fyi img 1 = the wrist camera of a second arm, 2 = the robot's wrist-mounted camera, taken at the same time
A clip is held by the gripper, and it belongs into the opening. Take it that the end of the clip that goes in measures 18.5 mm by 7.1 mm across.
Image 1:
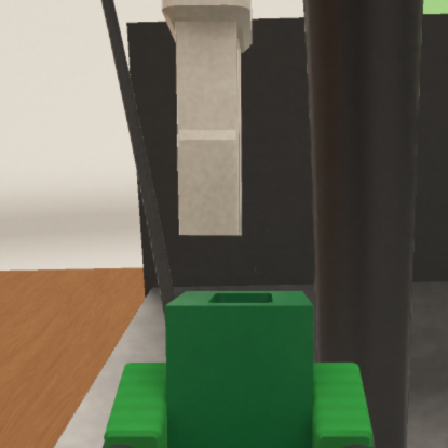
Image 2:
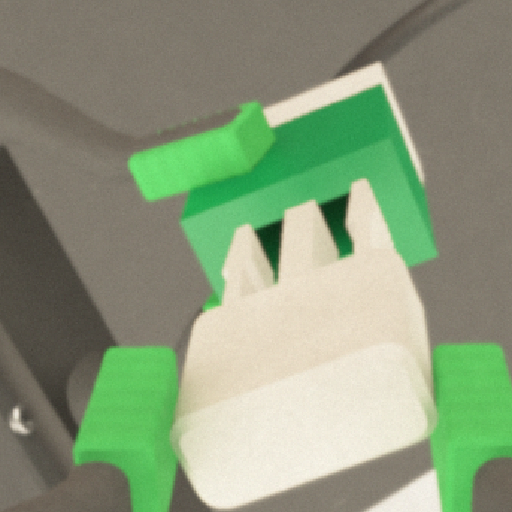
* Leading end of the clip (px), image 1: [212, 235]
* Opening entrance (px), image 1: [242, 297]
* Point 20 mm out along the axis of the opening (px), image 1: [241, 135]
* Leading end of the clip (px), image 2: [311, 230]
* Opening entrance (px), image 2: [309, 238]
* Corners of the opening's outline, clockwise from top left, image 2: [227, 239], [368, 184], [391, 238], [253, 291]
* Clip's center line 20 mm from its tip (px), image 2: [308, 301]
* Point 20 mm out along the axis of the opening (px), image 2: [307, 307]
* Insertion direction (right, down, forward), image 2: [-0.02, -0.48, 0.87]
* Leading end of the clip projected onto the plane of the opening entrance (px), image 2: [312, 206]
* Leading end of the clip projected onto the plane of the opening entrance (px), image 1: [213, 296]

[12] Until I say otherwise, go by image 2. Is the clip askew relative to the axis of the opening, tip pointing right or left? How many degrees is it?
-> 0.2 degrees right

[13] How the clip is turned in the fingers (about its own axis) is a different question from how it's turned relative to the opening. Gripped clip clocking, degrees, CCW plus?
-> +22.2°

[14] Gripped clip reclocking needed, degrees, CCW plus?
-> -22.2°

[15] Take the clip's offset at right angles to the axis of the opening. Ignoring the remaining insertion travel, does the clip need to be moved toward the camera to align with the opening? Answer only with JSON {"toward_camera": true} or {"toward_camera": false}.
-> {"toward_camera": false}

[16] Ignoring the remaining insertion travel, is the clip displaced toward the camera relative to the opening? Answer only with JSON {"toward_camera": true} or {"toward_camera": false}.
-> {"toward_camera": true}

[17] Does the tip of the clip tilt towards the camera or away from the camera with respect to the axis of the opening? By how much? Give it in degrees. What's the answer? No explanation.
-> 0.1 degrees away

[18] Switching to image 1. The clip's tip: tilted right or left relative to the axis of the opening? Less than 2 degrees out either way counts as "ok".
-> ok

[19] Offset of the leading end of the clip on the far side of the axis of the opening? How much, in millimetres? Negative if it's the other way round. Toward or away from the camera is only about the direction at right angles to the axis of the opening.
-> +2.2

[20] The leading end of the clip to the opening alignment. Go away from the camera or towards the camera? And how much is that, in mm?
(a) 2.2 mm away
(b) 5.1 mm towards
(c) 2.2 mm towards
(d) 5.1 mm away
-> c

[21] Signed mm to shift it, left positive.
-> -3.7 mm
